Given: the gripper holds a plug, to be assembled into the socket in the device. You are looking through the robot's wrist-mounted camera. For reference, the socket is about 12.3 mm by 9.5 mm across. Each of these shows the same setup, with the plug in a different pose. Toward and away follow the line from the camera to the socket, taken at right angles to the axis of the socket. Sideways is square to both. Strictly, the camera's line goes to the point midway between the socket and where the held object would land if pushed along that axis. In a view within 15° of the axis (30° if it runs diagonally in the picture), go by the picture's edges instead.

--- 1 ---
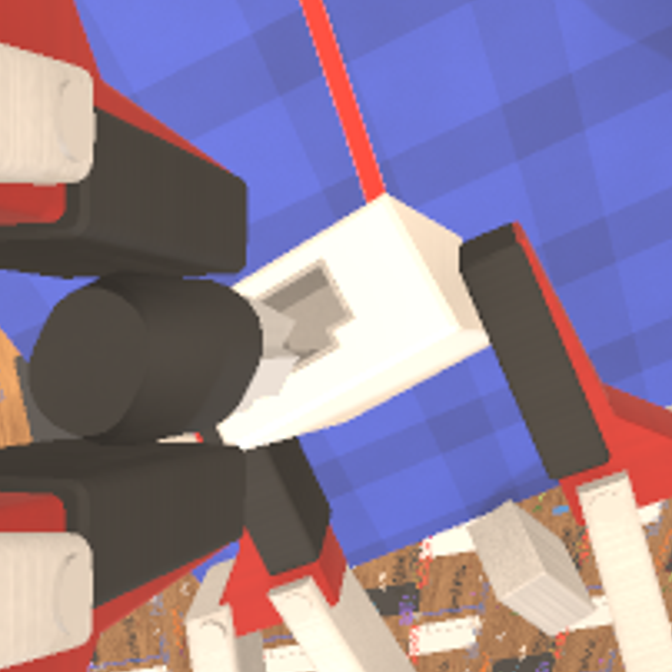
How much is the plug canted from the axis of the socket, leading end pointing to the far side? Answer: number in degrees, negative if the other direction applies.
-1
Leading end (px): (248, 352)

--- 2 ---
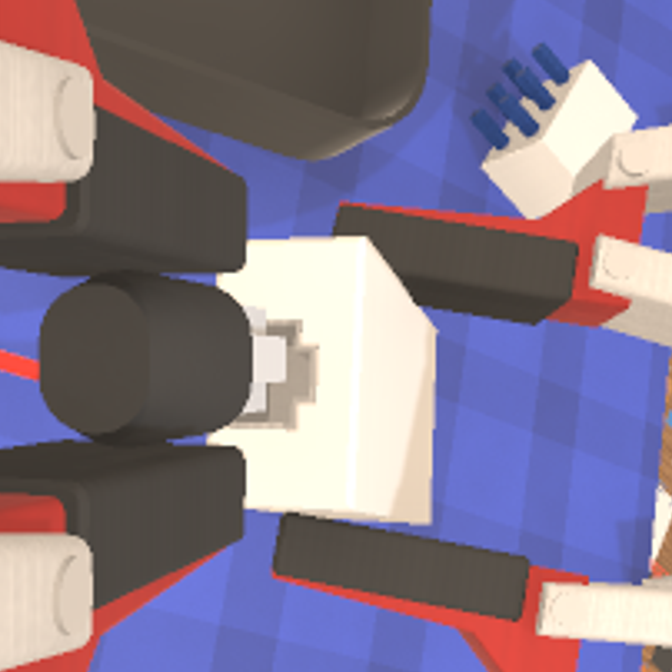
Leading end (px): (239, 359)

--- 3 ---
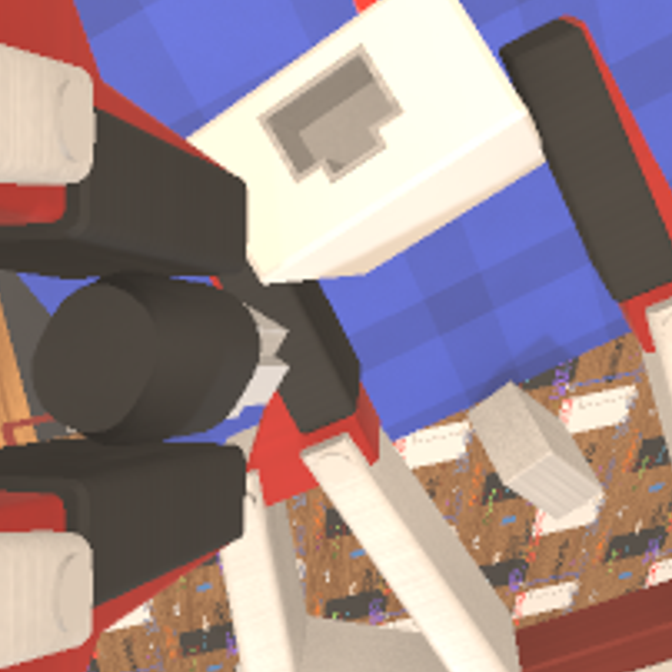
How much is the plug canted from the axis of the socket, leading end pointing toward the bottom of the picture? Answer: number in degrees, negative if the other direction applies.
5
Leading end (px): (239, 359)

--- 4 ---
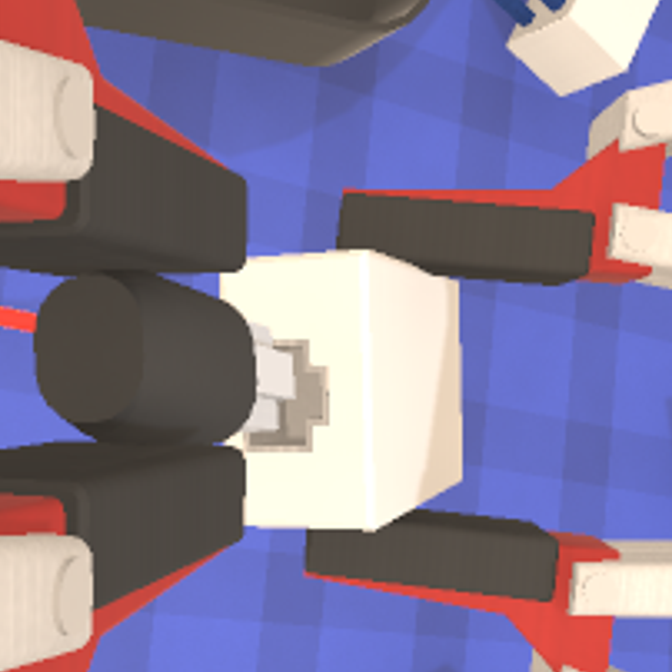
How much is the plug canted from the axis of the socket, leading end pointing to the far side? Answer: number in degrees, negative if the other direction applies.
1
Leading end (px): (248, 381)

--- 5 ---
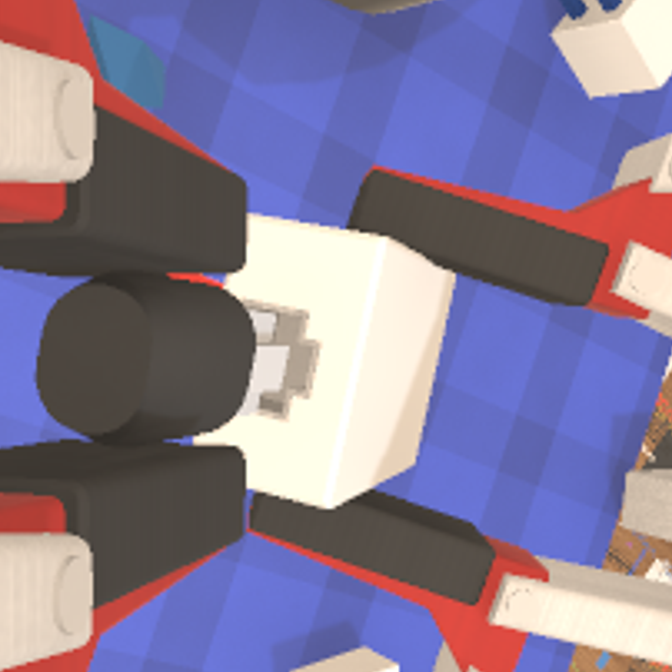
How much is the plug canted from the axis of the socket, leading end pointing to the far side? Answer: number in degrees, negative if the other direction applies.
0
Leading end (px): (240, 358)

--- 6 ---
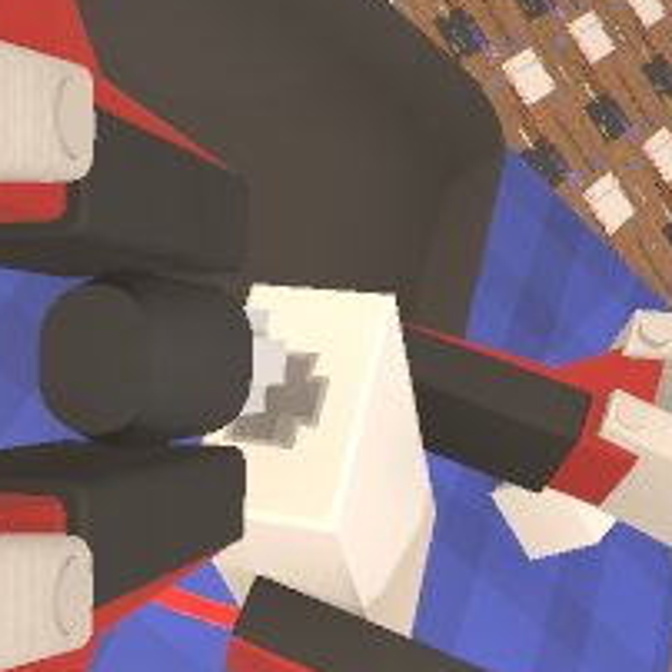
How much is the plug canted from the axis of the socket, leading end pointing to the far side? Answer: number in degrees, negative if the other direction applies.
30
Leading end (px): (239, 359)

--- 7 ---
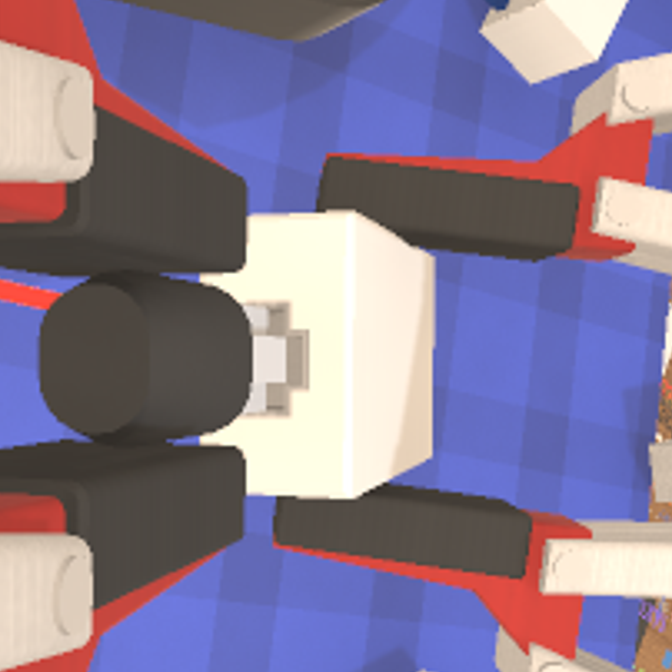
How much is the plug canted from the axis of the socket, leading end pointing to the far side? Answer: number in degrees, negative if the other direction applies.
0
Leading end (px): (239, 359)

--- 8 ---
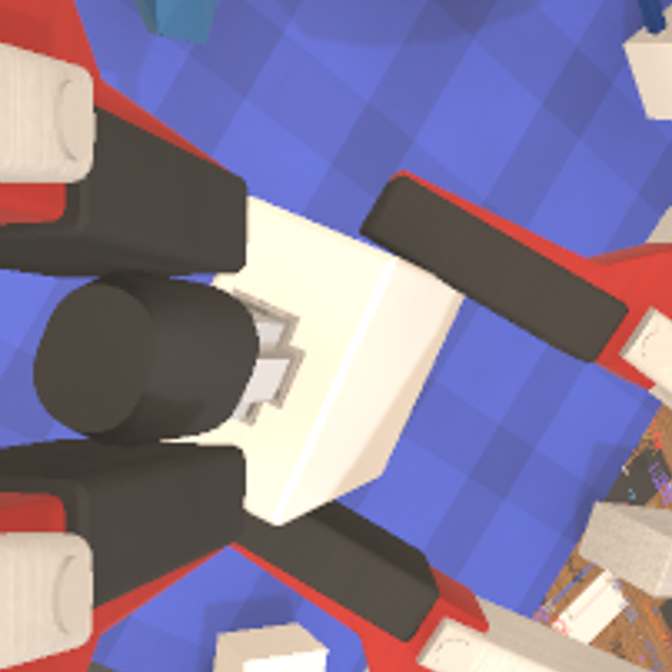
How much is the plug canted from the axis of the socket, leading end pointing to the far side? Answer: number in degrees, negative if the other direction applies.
0
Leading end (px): (239, 359)
